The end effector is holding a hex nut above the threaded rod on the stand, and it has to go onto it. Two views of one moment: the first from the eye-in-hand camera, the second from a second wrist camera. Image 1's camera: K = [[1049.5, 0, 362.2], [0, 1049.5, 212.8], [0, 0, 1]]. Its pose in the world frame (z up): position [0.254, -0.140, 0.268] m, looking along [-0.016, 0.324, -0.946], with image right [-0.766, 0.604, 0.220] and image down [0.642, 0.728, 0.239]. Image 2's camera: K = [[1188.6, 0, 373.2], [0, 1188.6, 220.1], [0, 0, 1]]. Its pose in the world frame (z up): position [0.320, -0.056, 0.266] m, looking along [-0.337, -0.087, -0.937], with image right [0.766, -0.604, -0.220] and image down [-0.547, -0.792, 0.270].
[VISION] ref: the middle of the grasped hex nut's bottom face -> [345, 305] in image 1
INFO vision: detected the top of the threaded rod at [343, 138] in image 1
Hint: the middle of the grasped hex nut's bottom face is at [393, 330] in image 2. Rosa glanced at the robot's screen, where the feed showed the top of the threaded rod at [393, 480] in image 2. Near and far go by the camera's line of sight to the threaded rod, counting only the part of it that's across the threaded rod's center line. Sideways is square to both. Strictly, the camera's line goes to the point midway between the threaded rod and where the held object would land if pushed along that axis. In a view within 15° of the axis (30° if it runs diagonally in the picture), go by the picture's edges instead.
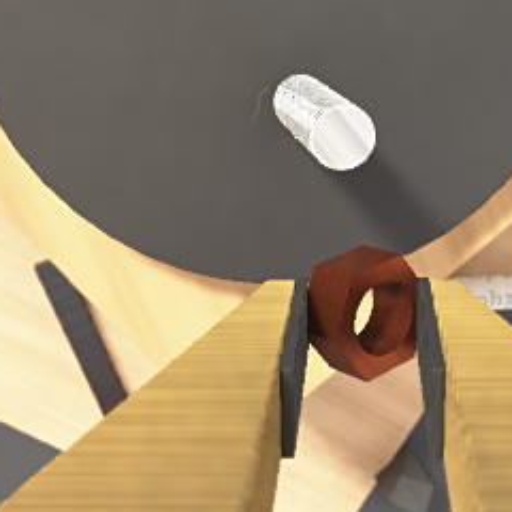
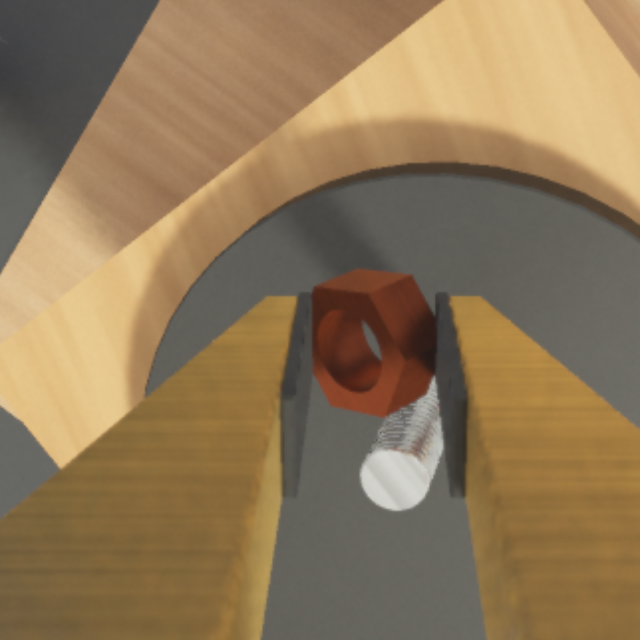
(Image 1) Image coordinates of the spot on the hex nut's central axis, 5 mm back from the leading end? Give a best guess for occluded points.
[367, 313]
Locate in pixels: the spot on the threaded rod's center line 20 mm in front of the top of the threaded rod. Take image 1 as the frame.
[375, 165]
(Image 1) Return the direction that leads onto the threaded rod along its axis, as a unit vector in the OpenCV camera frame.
[-0.22, -0.24, 0.95]
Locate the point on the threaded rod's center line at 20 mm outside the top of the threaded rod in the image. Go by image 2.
[360, 557]
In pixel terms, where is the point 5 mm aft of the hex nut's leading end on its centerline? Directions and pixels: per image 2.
[367, 342]
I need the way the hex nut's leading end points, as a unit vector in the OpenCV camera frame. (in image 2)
[0.66, -0.24, 0.71]
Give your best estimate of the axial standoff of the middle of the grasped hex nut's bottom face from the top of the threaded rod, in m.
0.004 m
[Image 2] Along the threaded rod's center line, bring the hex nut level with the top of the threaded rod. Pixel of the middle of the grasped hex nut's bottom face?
[400, 318]
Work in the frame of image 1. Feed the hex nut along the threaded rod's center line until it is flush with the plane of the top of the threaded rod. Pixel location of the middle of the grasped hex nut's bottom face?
[339, 296]
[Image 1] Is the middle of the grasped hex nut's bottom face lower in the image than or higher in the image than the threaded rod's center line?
Lower
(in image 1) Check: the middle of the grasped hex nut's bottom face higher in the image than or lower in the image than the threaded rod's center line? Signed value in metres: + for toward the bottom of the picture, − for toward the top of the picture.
0.024
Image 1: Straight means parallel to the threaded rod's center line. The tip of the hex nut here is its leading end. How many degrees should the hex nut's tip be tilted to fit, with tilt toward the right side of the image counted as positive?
29°
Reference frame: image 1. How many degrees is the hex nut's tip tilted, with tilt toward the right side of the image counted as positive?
-29°
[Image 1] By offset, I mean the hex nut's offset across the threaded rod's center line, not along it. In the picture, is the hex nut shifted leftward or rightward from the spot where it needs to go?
It's shifted leftward.
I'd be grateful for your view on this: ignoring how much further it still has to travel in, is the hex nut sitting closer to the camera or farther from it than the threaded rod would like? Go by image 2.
closer
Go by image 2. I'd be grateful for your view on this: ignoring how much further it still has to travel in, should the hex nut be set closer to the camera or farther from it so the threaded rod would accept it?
farther
